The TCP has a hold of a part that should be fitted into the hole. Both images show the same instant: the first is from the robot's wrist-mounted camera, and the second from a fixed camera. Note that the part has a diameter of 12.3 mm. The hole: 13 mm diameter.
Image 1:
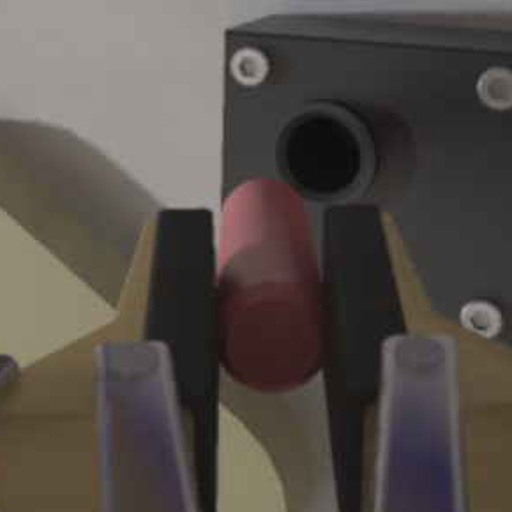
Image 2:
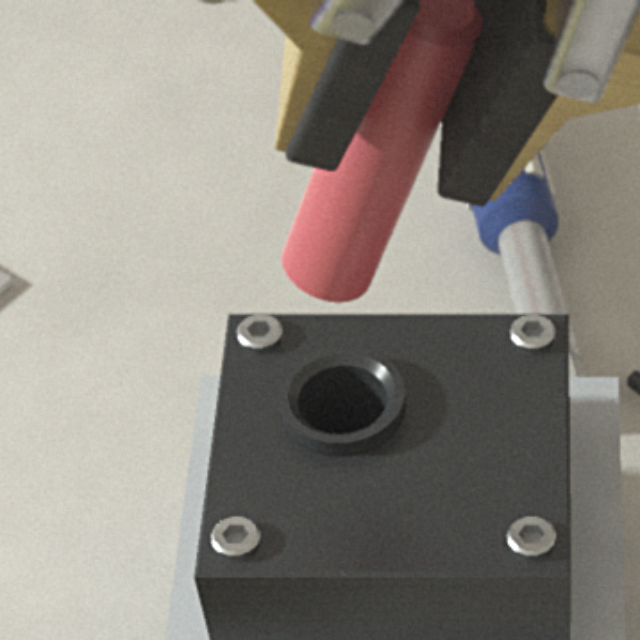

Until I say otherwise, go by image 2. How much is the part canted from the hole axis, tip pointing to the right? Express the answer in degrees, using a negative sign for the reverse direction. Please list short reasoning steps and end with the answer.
Tip at x=324, y=274
30 mm back along its center line: x=390, y=110
If it were straight, that would be at x=302, y=101
The difference has a component of 87.3 px to the right
At about 8.28 px/mm, that's 87.3 / 8.28 = 10.5 mm
Its tail end leans asin(10.5 / 30) = 20° that way, so its tip points to the left
Answer: -20
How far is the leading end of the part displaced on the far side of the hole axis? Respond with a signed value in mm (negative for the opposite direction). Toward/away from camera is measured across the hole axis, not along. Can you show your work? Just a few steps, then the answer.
Image 2: tip at x=324, y=274, hole at x=341, y=393
Image 1: tip at x=264, y=218, hole at x=320, y=157
Let g be the gap along the axis, d the offset away from image 2's camera, and s the offset to the right in image 2
s ≈ -0.3 mm
In image 2 it looks 16.0 mm out along the axis: 0.65 g + 0.76 d = 16.0
In image 1 it looks 11.6 mm out along the axis: 0.36 g - 0.5 d - 0.79 s = 11.6
Solving: g = 27.8 mm, d = -2.7 mm
Answer: -2.7
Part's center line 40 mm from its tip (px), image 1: x=271, y=317
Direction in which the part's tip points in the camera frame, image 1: [0.01, -0.22, 0.98]
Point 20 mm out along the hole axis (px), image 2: x=329, y=299
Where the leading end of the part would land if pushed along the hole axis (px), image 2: x=341, y=407
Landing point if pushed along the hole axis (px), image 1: x=320, y=173
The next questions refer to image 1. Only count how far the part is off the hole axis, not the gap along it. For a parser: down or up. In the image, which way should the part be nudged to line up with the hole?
up
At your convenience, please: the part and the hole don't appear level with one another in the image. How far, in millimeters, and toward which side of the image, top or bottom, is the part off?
Toward the bottom, 2.6 mm
